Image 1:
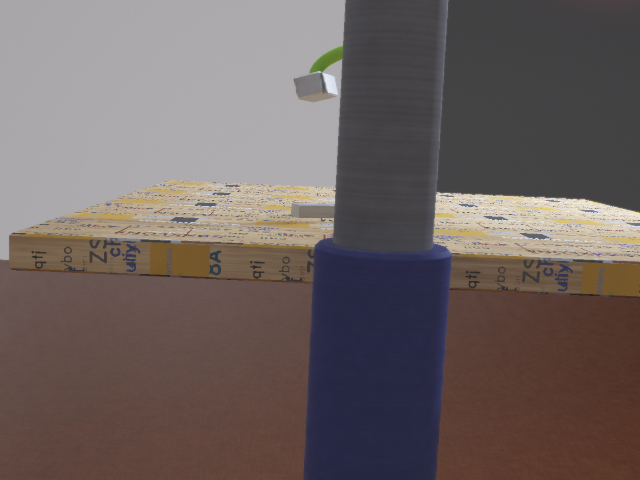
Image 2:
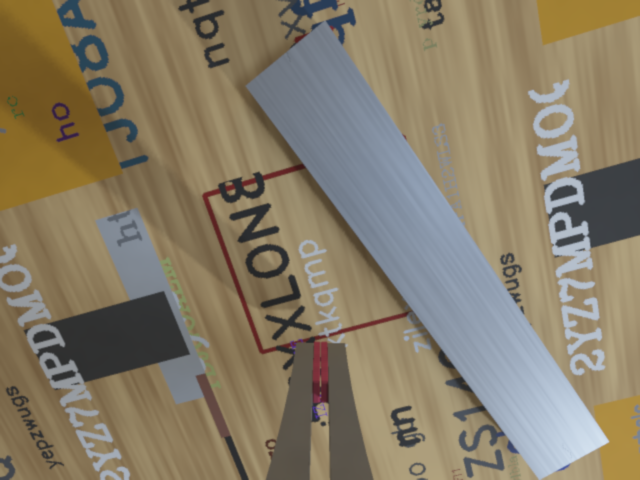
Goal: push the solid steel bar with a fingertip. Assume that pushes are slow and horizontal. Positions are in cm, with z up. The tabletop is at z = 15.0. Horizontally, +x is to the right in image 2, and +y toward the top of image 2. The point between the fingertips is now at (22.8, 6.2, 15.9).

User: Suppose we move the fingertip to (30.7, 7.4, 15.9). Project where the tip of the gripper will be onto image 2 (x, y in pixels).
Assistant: (580, 314)

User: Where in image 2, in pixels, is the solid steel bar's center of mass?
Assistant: (441, 276)

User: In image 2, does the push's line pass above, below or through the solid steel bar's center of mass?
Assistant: Below it

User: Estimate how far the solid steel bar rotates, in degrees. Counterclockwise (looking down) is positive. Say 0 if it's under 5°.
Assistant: 30

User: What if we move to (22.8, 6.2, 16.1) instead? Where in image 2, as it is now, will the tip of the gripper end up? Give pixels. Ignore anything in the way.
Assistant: (320, 354)
